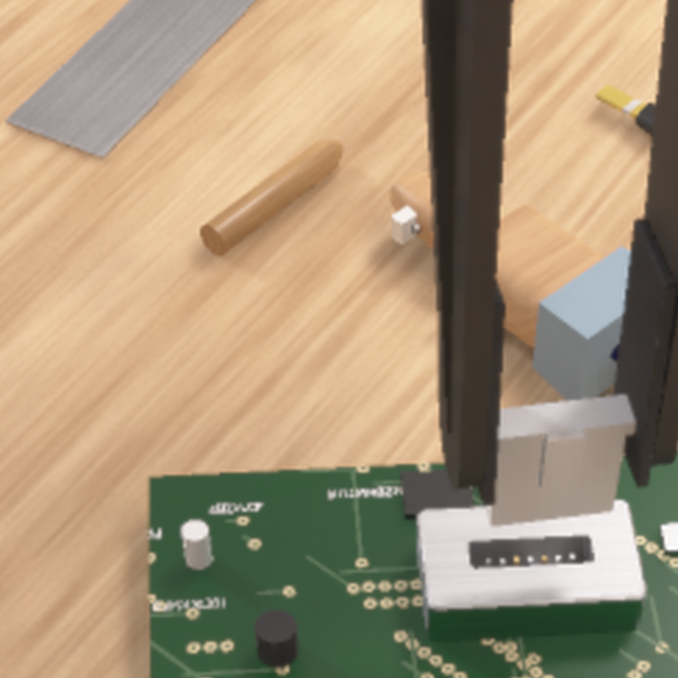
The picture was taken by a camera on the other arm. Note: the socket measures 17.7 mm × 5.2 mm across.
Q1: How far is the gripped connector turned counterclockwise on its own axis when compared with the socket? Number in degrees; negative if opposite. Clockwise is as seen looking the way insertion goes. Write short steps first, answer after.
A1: Across its leading end, its midline runs from [487, 516] to [609, 500]
Matched to the socket, that would run from [486, 511] to [610, 505]
So it's rolled about 5° counterclockwise
Answer: 5
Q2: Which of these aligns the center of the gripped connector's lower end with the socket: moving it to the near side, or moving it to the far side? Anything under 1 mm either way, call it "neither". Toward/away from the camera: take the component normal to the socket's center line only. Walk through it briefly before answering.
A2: Leading end at [548, 508], socket at [531, 551]
Gap along the axis ≈ 11.1 mm
Pushed straight in, it lands at [541, 562]
Its miss has a component of 9.2 px to the near side
Scale that way ≈ 5.45 px/mm
Offset = 9.2 / 5.45 = 1.7 mm
Answer: Far side
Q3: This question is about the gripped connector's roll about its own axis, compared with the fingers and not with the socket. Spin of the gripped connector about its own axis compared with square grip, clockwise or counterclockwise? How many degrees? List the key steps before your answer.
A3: Across its leading end, its midline runs from [487, 516] to [609, 500]
Square in the fingers, that would run from [487, 516] to [609, 500]
So it's rolled about 0°
Answer: 0 degrees
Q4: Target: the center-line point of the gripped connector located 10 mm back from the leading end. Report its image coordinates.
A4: [555, 455]
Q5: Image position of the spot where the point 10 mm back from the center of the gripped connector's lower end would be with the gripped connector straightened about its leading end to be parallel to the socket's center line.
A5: [555, 455]
